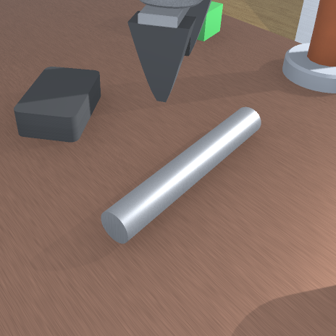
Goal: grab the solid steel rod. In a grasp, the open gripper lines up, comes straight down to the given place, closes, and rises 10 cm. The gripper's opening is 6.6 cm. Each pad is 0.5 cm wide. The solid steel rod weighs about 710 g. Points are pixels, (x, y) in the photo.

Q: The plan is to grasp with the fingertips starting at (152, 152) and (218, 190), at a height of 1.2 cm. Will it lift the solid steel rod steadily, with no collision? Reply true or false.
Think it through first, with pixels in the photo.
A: Way in: clear.
The fingers overlap it by 1.3 cm from their tips.
Width at the pads: 2.5 cm
Once gripped, the pads press on it head-on.
Weight: about 710 g
Center of mass: (191, 165), 0.9 cm horizontally from the middle of where it's gripped
The pads can hold that.
Answer: true
